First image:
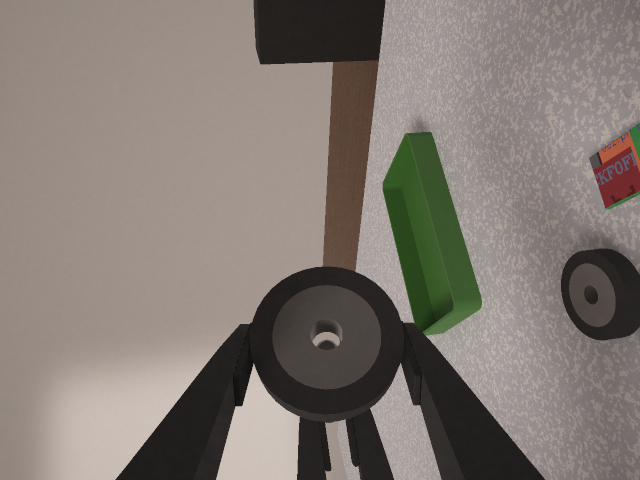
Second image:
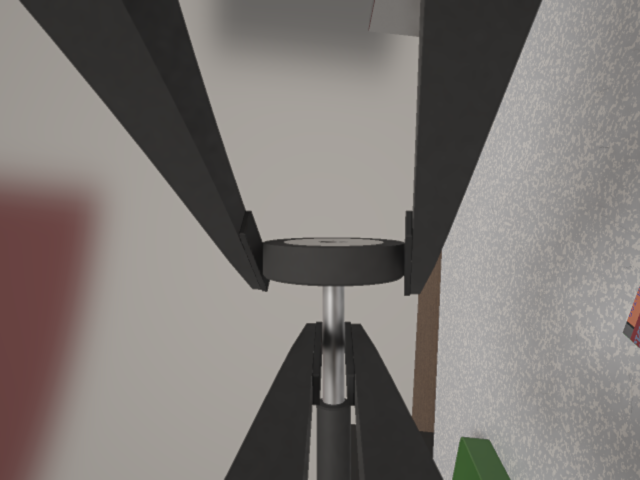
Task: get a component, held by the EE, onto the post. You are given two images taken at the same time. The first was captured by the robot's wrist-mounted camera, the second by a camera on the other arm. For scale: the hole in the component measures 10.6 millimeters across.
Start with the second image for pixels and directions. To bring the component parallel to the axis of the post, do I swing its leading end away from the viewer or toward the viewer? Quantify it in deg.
0.4° toward

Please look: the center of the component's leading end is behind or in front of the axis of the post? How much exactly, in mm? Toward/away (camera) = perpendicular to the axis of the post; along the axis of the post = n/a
0.3 mm behind

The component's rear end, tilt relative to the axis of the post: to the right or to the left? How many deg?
0.3° right

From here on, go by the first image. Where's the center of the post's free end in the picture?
[326, 349]

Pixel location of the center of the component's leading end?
[326, 346]

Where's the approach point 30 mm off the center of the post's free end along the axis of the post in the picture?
[326, 315]

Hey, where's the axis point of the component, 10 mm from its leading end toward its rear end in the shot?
[326, 336]

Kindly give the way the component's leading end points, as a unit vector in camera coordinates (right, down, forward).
[0.02, 0.52, 0.85]

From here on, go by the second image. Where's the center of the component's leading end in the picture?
[333, 275]

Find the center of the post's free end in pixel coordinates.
[333, 282]

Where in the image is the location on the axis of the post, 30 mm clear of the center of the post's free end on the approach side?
[333, 197]

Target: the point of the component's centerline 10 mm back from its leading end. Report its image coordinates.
[333, 247]

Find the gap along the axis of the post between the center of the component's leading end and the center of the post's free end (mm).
2.4

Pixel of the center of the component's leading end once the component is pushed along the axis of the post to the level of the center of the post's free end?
[333, 281]

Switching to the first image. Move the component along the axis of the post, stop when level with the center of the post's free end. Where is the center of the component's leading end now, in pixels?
[326, 348]

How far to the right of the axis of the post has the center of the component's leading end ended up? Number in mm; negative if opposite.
0.0
